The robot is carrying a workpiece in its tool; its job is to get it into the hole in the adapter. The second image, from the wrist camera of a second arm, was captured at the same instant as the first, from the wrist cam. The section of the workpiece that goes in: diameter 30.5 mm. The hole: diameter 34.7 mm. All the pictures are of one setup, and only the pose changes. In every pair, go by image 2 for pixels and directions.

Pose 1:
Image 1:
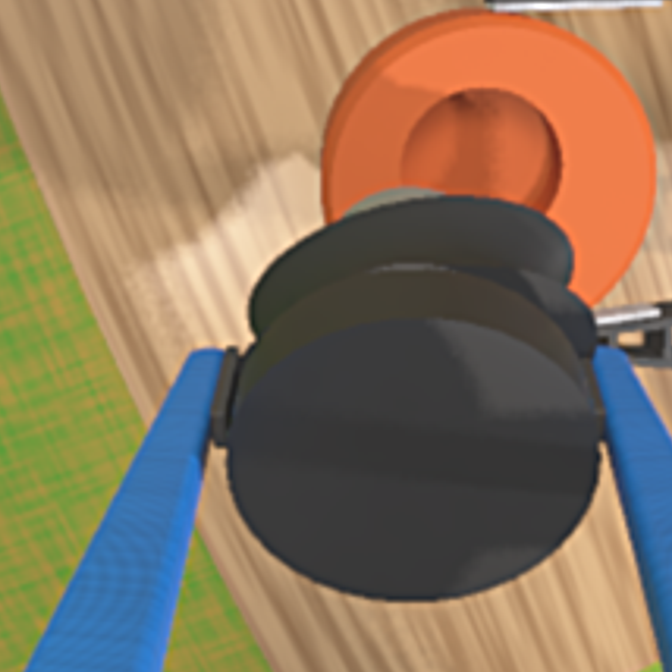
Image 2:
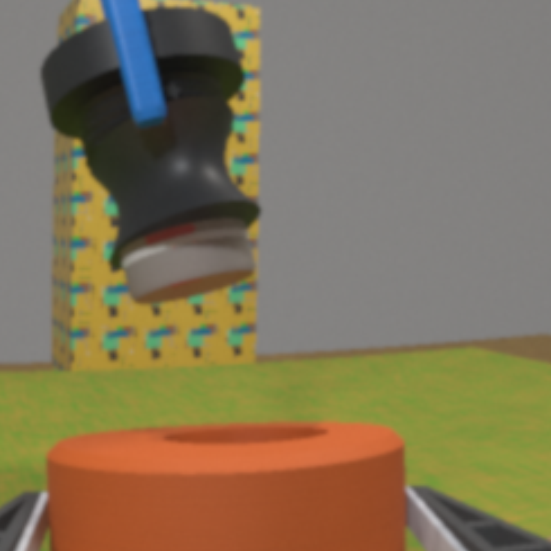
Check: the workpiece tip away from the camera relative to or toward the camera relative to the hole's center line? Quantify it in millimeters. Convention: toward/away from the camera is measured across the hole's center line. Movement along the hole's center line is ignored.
18.0 mm away
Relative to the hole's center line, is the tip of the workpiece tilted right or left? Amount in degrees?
12° right
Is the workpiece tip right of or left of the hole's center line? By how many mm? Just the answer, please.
10.1 mm left
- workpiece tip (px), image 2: (194, 287)
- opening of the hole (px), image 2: (245, 434)

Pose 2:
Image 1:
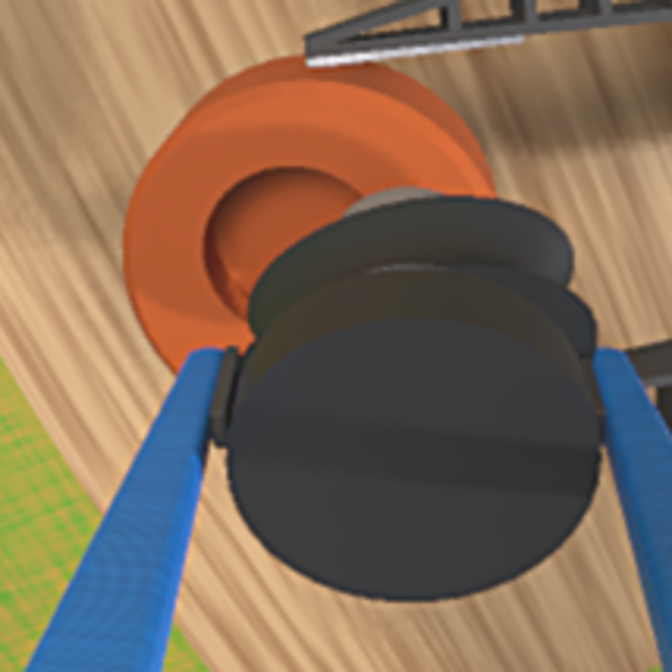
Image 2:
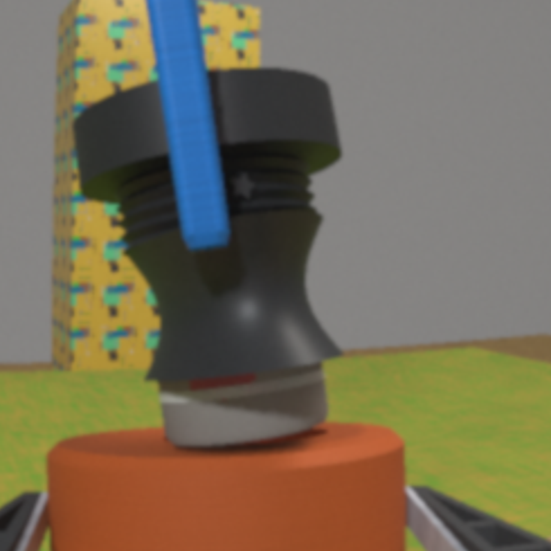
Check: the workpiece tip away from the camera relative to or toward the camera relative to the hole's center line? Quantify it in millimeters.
20.9 mm toward
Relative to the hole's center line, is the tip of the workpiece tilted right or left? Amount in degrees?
6° right
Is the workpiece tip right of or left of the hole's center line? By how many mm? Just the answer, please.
0.5 mm right
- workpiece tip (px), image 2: (248, 430)
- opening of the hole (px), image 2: (245, 434)

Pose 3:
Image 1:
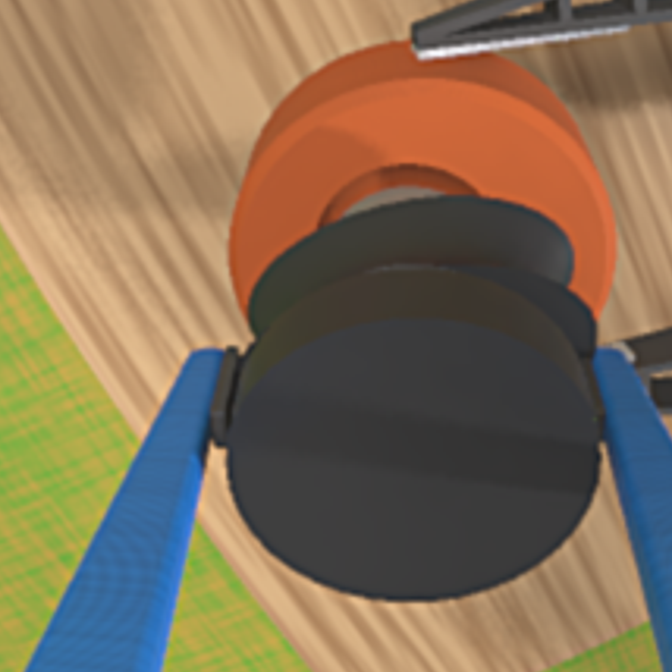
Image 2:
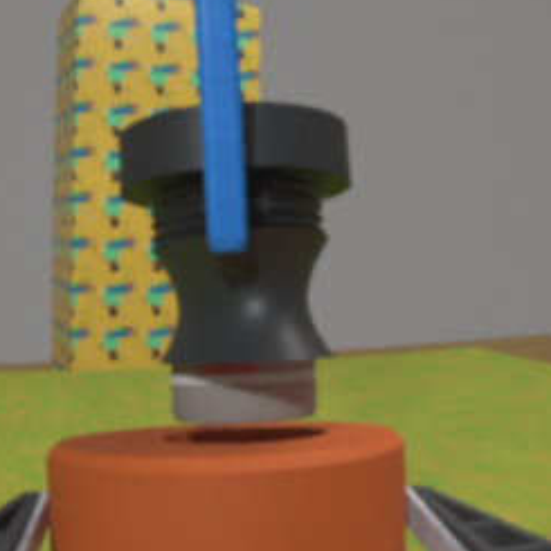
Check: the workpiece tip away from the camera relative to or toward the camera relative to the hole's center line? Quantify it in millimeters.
0.0 mm
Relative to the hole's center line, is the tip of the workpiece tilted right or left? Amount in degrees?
0°
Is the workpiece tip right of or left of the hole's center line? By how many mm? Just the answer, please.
0.0 mm
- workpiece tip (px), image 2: (245, 417)
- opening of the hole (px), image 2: (245, 434)

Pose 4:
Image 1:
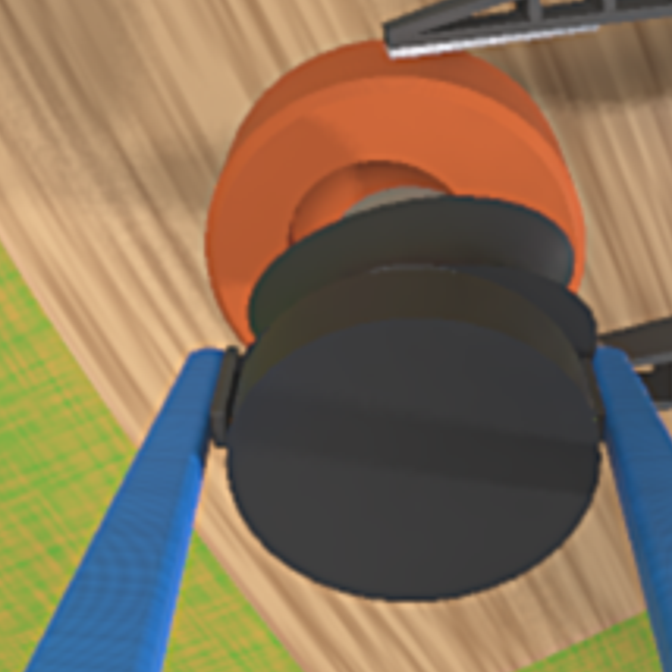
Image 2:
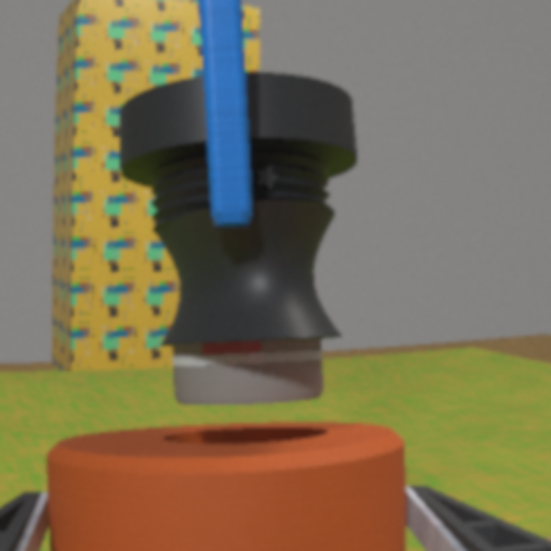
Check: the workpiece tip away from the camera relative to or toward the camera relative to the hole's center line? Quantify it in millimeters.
5.2 mm toward
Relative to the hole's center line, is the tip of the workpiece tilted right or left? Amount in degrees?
0°
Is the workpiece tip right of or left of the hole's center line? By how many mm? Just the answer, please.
1.0 mm right
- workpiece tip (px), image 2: (249, 400)
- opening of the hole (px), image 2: (245, 434)
